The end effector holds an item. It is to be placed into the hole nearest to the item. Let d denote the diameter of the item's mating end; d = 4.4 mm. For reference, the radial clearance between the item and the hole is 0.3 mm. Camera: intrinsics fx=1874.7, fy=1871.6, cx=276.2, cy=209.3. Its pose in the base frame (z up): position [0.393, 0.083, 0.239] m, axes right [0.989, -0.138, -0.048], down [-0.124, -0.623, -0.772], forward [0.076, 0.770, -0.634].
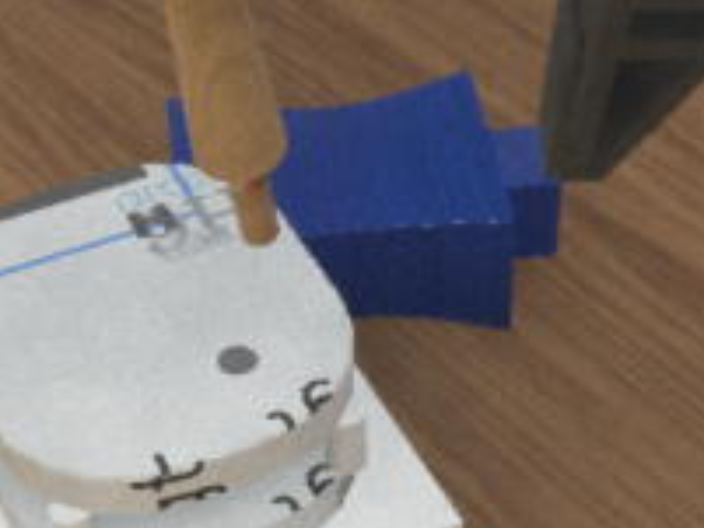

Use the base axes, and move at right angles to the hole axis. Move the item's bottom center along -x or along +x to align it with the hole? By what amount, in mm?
3.7 mm -x
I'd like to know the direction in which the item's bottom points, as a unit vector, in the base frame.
[0.12, 0.16, -0.98]
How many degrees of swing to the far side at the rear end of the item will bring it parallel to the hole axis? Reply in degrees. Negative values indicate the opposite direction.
10
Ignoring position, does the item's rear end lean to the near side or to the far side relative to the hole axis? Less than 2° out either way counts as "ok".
near side
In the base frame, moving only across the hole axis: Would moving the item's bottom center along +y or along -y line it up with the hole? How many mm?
0.1 mm +y
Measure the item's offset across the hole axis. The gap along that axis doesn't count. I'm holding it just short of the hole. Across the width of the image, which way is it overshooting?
To the right.
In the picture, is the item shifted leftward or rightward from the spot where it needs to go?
It's shifted rightward.
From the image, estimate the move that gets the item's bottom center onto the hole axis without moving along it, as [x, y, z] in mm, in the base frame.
[-3.7, 0.1, 0.0]
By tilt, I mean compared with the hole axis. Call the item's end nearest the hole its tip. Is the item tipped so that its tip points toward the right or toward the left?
Its tip points toward the right.
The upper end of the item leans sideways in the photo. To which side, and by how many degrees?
Left, 6°
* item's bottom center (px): (260,232)
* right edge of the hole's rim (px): (258,358)
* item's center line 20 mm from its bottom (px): (230,109)
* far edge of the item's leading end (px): (259,217)
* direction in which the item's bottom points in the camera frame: [0.15, 0.64, 0.75]
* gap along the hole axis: 19.2 mm
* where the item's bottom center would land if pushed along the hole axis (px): (269,356)
